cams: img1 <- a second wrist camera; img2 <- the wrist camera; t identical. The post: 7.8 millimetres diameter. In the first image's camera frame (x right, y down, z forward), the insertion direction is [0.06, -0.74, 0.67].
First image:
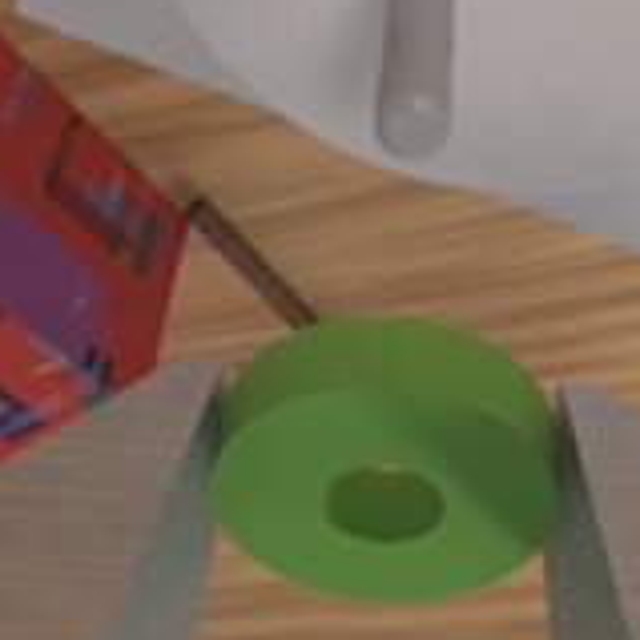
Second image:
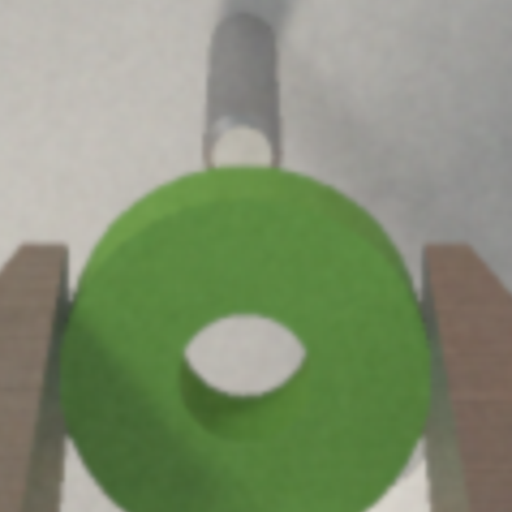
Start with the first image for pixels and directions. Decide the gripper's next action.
It's lined up and straight, so slide it straight on.
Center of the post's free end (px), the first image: (412, 134)
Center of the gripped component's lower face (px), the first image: (388, 432)
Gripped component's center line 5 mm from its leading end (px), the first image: (384, 482)
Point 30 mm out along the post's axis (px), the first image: (397, 345)
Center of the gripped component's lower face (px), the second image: (245, 334)
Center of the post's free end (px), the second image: (242, 155)
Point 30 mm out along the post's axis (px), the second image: (241, 280)
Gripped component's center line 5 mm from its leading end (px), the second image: (245, 364)
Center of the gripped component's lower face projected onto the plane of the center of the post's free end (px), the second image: (245, 156)
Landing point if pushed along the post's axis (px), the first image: (409, 133)
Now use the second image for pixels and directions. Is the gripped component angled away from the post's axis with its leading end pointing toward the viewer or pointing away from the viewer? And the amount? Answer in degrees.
0°
